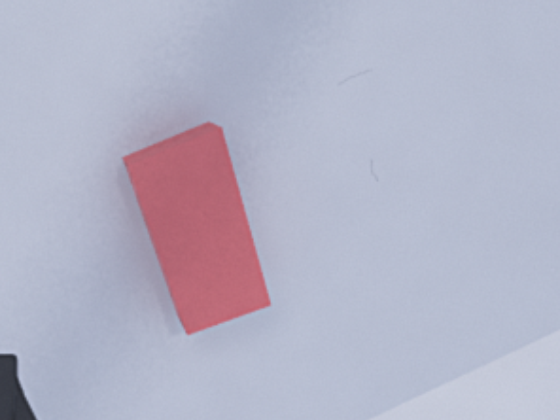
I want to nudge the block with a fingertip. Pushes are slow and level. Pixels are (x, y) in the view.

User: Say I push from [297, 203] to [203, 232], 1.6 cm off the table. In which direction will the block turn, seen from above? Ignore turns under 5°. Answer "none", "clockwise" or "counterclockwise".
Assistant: none
